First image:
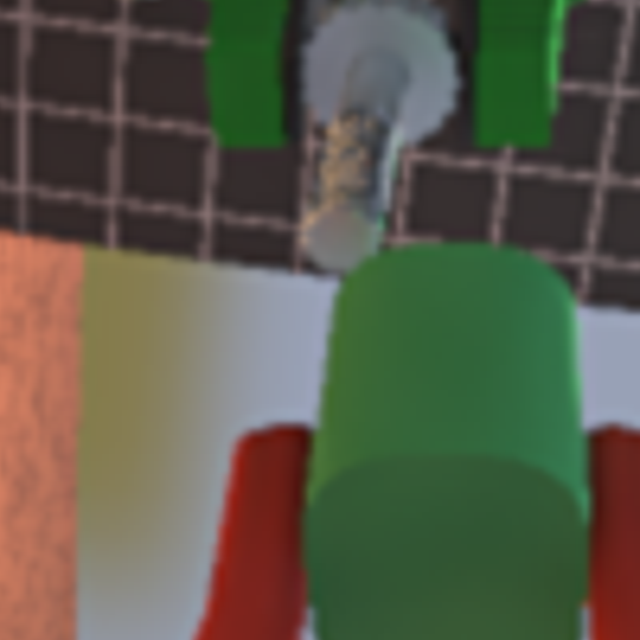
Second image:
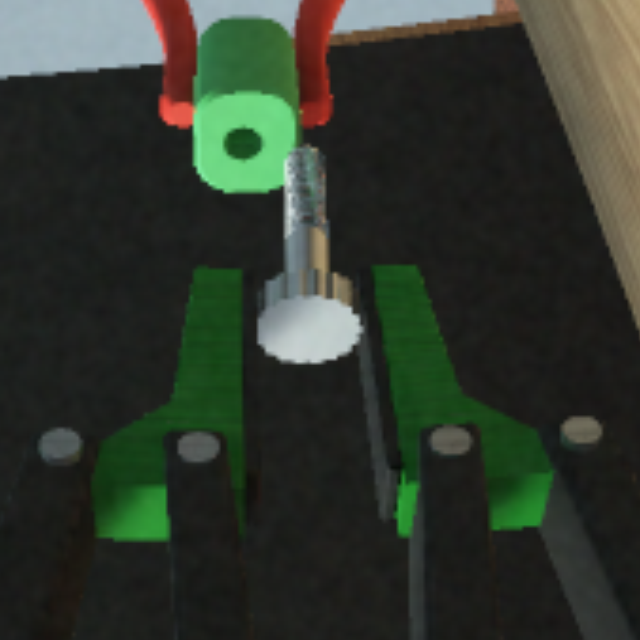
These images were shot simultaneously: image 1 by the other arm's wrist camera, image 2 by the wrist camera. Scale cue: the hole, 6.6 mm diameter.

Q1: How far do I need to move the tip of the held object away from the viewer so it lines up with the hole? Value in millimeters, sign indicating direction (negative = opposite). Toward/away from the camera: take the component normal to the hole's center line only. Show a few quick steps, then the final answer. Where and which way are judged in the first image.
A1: The first image: tip at [339, 240], hole at [464, 360]
The second image: tip at [305, 159], hole at [243, 144]
Let g be the gap along the axis, d the offset away from the first image's camera, and s the offset to the right in the first image
s ≈ -9.8 mm
In the first image it looks 8.7 mm out along the axis: 0.61 g - 0.79 d - 0.05 s = 8.7
In the second image it looks 2.7 mm out along the axis: 0.58 g + 0.82 d + 0.06 s = 2.7
Solving: g = 9.7 mm, d = -2.9 mm
Final answer: 2.9
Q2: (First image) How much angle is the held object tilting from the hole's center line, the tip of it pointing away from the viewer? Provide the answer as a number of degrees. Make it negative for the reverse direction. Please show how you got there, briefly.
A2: Tip at [339, 240]
30 mm back along its center line: [378, 79]
If it were straight, that would be at [364, 54]
The difference has a component of 23.9 px away from the viewer
At about 9.79 px/mm, that's 23.9 / 9.79 = 2.4 mm
Its tail end leans asin(2.4 / 30) = 5° that way, so its tip points toward the viewer
Final answer: -5
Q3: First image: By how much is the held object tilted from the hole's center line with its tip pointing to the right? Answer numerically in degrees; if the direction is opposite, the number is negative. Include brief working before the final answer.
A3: Tip at [339, 240]
30 mm back along its center line: [378, 79]
If it were straight, that would be at [364, 54]
The difference has a component of 15.5 px to the right
At about 11.18 px/mm, that's 15.5 / 11.18 = 1.4 mm
Its tail end leans asin(1.4 / 30) = 3° that way, so its tip points to the left
Final answer: -3
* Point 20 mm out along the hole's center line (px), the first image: [468, 211]
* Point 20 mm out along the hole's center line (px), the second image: [244, 219]
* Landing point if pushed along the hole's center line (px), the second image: [301, 124]
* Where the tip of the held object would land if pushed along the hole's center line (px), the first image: [329, 316]
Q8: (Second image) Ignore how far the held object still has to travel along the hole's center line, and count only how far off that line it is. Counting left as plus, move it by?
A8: 9.8 mm
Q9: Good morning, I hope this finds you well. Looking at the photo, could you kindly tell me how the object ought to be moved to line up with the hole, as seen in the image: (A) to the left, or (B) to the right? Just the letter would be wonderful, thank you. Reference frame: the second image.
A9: A
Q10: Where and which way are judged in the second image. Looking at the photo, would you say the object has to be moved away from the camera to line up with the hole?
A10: Yes
